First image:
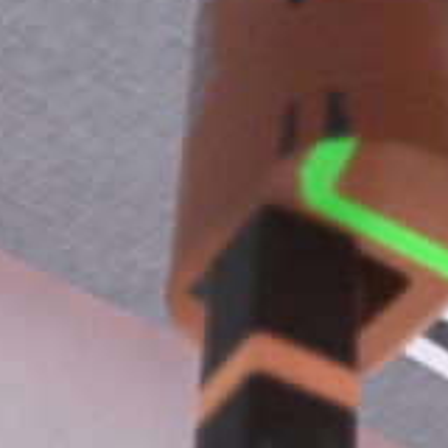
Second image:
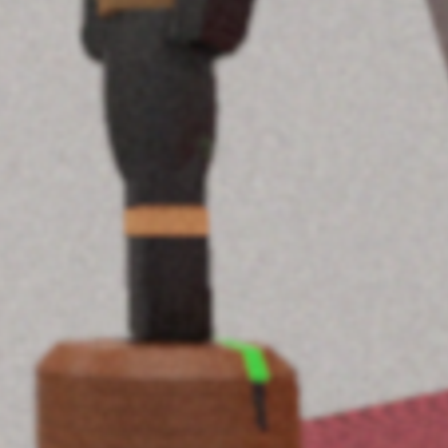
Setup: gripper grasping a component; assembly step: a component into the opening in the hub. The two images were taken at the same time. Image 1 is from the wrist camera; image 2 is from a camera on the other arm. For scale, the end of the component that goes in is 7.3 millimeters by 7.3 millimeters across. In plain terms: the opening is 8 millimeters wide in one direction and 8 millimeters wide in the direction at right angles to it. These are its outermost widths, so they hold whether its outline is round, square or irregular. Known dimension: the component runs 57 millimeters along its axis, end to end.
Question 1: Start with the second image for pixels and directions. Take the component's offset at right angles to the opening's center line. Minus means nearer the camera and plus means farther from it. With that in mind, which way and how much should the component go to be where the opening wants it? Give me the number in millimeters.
-4.5 mm

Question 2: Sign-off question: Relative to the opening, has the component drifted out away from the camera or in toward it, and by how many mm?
Out away from the camera, 4.5 mm

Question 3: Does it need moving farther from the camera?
No.
